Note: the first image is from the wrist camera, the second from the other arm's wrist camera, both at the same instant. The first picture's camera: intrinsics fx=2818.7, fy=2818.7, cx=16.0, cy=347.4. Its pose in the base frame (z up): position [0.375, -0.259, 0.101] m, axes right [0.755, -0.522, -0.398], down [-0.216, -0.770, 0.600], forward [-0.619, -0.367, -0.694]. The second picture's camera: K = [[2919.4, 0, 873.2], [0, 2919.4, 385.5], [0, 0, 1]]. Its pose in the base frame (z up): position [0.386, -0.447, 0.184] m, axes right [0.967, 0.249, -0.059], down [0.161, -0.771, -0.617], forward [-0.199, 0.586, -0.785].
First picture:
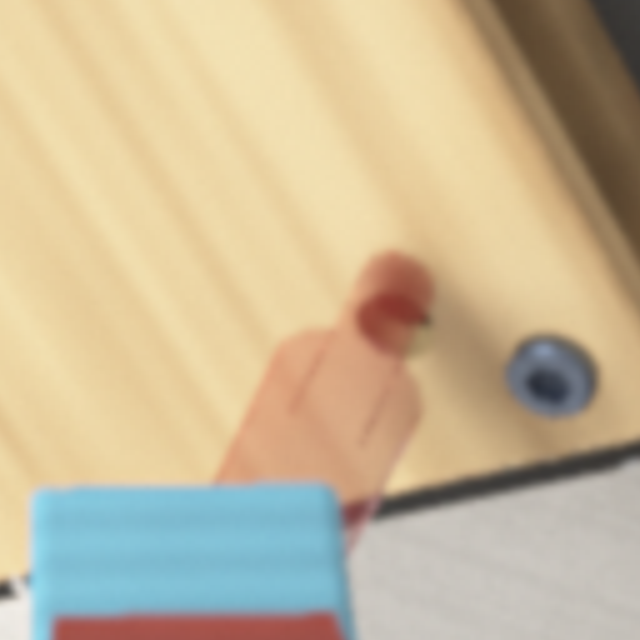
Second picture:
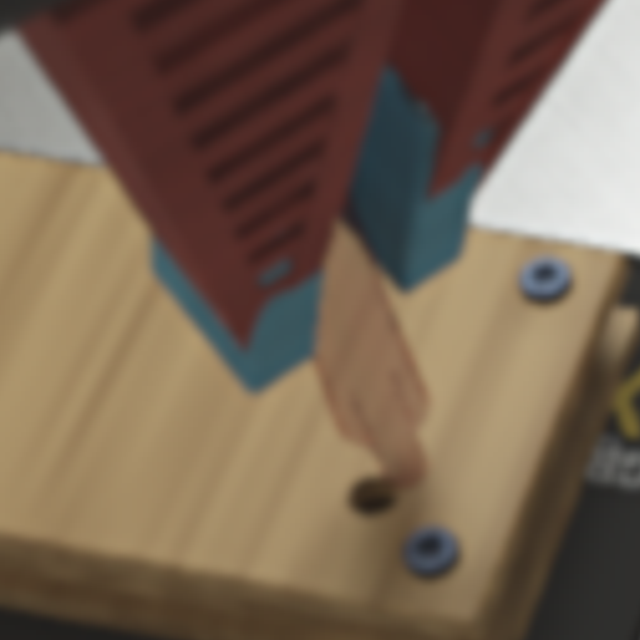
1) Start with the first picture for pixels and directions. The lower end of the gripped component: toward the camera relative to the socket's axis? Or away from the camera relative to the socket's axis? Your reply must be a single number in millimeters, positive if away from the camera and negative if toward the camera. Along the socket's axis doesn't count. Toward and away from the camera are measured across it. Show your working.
The first picture: tip at (400, 278), socket at (394, 326)
The second picture: tip at (406, 471), socket at (372, 495)
Let g be the gap along the axis, d the offset away from the first picture's camera, and s the offset to the right in the first picture
s ≈ -0.9 mm
In the first picture it looks -2.3 mm out along the axis: 0.67 g + 0.75 d = -2.3
In the second picture it looks 3.2 mm across the axis (right is positive): -1.0 d + 0.08 s = 3.2
Solving: g = 0.2 mm, d = -3.3 mm
Answer: -3.3
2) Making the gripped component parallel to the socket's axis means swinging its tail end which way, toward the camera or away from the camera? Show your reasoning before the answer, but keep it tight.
Tip at (400, 278)
10 mm back along its center line: (337, 404)
If it were straight, that would be at (338, 398)
The difference has a component of 6.4 px away from the camera
At about 14.8 px/mm, that's 6.4 / 14.8 = 0.4 mm
Its tail end leans asin(0.4 / 10) = 2° that way, so its tip points toward the camera
Answer: toward
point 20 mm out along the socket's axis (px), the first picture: (265, 578)
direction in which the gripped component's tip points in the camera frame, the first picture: [0.40, -0.63, 0.66]
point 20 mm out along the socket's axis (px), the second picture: (322, 344)
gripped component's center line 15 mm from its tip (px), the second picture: (364, 363)
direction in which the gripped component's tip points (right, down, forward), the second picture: [0.09, 0.59, 0.80]
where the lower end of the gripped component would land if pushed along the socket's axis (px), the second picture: (406, 473)
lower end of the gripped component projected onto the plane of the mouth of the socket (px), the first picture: (401, 276)
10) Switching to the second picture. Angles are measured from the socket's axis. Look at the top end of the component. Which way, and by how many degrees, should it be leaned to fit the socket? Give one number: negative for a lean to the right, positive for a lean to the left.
-2°
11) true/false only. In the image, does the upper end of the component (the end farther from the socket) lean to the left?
true
